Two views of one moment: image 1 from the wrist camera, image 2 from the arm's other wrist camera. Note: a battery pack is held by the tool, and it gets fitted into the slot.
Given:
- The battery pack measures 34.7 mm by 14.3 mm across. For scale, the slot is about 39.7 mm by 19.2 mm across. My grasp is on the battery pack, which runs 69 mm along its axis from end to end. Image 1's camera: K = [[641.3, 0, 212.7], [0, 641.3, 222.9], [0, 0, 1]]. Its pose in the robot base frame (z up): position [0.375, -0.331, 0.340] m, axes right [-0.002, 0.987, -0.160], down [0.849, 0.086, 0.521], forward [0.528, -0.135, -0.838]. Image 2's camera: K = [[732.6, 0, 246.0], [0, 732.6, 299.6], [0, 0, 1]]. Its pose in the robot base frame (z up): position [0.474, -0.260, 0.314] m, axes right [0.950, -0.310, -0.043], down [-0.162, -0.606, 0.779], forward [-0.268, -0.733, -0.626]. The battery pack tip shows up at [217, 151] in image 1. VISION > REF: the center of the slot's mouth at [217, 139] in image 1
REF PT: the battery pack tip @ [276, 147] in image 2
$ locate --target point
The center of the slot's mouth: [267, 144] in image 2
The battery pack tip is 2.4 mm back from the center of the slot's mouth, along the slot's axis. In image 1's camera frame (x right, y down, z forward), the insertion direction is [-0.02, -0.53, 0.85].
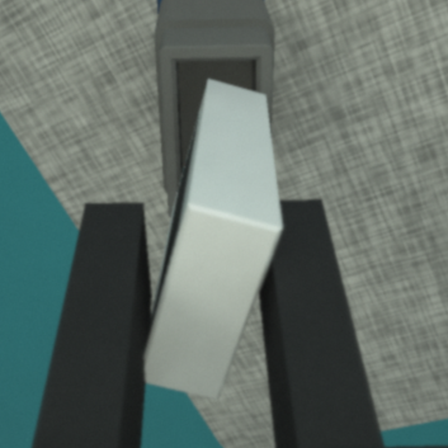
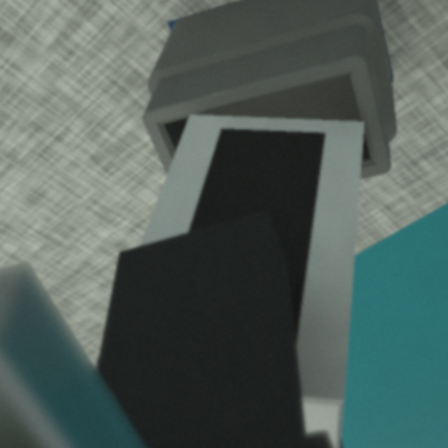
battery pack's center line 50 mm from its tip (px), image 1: [209, 251]
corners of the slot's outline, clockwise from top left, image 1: [175, 62], [257, 61], [253, 206], [182, 207]
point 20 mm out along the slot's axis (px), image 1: [219, 176]
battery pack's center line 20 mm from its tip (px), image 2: [263, 207]
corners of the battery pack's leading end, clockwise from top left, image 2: [193, 115], [361, 122], [357, 177], [199, 169]
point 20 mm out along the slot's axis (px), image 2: [258, 197]
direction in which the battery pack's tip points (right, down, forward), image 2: [0.15, -0.71, 0.69]
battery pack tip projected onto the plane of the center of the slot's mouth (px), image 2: [277, 141]
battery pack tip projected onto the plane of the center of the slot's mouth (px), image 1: [217, 147]
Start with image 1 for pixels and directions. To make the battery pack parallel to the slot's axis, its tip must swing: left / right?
left
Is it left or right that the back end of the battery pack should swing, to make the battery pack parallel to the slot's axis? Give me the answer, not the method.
right
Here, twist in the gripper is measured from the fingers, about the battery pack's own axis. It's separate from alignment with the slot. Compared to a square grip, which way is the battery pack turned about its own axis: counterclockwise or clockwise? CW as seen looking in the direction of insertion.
clockwise
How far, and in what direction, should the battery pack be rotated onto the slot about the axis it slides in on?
16 degrees counterclockwise
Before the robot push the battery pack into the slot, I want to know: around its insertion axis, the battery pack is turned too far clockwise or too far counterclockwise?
Too far clockwise
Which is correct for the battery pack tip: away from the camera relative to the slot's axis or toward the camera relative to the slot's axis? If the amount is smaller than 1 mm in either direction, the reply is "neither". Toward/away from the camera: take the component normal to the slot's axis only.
away
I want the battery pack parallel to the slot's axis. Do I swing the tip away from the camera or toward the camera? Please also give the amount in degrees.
toward, 4°
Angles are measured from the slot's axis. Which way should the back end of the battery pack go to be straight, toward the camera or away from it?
Away from the camera, by 4°.
